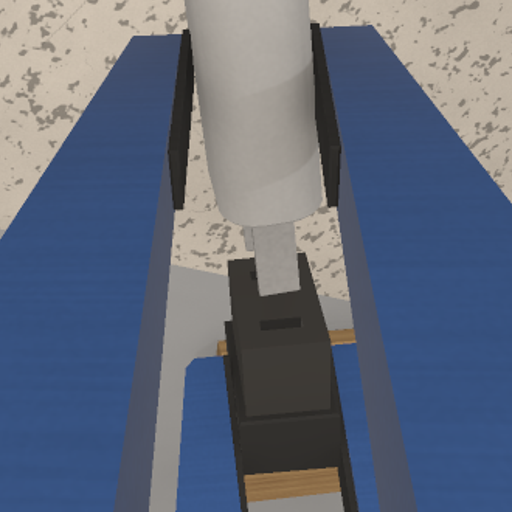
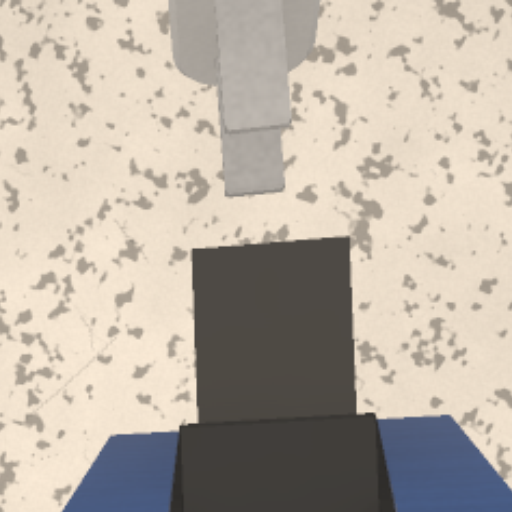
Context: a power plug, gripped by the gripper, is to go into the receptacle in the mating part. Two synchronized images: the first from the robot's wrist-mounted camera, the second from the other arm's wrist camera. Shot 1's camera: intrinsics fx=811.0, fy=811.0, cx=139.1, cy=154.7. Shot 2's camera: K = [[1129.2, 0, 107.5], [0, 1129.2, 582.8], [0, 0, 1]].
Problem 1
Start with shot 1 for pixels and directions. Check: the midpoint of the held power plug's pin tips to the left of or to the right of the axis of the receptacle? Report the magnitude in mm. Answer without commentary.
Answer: 0.5 mm left
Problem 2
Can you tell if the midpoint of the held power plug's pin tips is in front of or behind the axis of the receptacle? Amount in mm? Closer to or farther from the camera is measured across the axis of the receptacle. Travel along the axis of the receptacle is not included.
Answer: 4.3 mm in front
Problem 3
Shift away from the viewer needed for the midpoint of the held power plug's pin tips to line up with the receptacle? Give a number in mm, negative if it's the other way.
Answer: 4.3
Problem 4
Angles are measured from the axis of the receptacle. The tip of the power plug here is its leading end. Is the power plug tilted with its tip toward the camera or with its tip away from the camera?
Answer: It's tilted 6° with its tip toward the camera.
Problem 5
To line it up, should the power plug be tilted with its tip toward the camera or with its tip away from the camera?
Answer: Tilt it 6° with its tip away from the camera.
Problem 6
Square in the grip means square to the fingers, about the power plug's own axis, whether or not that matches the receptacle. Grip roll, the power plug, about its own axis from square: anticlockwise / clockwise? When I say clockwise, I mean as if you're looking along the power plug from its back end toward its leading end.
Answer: Anticlockwise
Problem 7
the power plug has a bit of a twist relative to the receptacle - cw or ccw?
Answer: ccw
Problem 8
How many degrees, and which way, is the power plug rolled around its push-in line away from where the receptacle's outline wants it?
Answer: 3° counterclockwise.
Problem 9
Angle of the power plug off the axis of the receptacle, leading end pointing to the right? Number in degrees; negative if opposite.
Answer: 3
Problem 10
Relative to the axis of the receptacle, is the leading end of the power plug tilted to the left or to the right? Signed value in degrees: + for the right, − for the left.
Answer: 3
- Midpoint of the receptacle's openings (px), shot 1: (275, 297)
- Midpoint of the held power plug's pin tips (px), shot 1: (271, 268)
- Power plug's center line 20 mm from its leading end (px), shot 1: (260, 162)
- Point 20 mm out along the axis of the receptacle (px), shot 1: (271, 207)
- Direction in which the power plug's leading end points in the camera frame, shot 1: [0.16, 0.88, 0.45]
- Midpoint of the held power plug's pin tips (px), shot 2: (256, 163)
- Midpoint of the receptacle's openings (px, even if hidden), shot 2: (270, 278)
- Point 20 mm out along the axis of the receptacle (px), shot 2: (263, 89)
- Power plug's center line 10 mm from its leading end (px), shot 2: (249, 71)
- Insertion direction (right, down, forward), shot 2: [0.03, 1.00, -0.04]
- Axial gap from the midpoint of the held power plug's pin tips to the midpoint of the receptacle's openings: 10.6 mm
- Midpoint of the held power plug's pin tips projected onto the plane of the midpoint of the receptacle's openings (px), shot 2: (260, 266)
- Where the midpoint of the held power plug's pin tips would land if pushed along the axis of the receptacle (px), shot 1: (273, 315)
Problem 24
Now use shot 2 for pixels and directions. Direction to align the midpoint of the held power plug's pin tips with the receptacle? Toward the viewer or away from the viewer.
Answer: Away
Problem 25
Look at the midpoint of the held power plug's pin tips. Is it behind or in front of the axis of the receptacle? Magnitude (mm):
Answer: 4.2 mm in front
